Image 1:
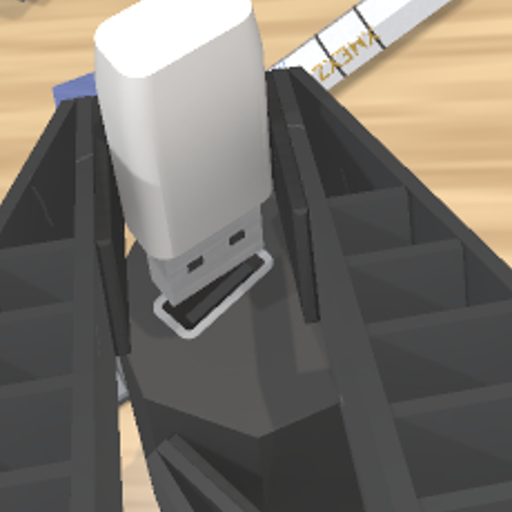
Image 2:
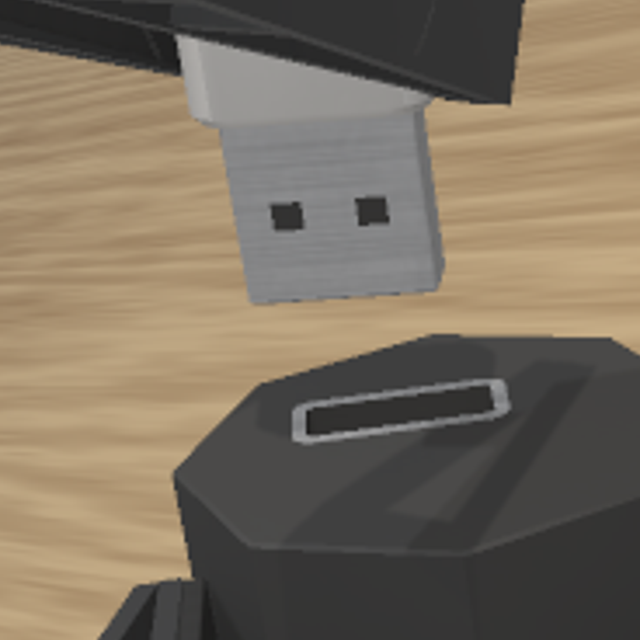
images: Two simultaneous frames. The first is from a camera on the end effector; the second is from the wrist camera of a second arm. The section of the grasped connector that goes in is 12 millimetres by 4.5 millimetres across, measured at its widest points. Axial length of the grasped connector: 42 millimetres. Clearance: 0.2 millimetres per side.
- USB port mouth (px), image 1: [213, 284]
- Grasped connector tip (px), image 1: [208, 263]
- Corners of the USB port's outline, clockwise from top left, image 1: [159, 306], [237, 237], [266, 262], [189, 332]
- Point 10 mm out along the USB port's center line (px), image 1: [207, 239]
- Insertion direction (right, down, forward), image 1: [-0.02, 0.63, 0.77]
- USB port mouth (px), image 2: [400, 410]
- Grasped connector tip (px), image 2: [348, 287]
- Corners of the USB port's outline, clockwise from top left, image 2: [306, 408], [490, 384], [495, 412], [306, 438]
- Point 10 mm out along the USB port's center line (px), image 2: [378, 269]
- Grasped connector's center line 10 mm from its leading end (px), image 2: [324, 135]
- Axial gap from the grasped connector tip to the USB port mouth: 9.8 mm
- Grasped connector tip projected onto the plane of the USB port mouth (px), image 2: [371, 427]
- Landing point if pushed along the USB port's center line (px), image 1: [214, 307]

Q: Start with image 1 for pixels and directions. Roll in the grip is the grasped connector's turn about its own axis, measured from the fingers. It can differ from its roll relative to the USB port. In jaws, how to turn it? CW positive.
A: +27°

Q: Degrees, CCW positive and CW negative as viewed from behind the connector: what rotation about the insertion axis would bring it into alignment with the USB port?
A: 10°

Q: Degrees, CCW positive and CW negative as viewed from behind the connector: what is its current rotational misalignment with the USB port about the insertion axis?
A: -10°

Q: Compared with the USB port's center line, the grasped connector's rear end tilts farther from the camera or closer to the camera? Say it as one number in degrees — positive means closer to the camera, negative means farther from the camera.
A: 0

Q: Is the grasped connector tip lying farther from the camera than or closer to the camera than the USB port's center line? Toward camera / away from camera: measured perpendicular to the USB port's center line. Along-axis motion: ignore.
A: Closer

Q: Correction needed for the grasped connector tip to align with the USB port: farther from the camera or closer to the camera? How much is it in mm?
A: Farther, 2.9 mm
